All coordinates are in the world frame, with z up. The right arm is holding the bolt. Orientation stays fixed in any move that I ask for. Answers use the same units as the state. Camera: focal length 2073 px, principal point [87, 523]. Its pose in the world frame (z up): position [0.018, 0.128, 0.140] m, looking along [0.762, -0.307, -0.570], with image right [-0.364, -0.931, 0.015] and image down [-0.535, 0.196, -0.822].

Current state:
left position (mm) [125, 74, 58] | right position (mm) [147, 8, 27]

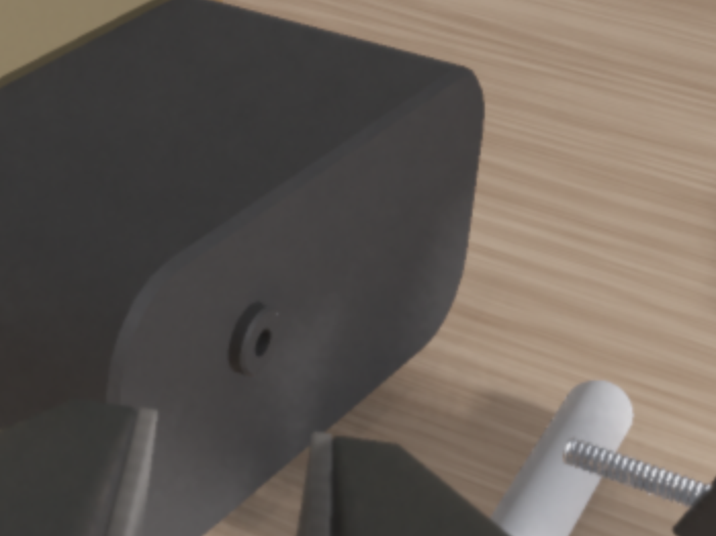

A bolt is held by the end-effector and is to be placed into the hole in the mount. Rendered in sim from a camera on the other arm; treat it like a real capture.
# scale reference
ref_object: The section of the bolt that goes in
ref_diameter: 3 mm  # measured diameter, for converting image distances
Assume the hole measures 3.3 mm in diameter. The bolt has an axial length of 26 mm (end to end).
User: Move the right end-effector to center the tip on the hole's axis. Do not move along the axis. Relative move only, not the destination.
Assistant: [0, 0, 0]
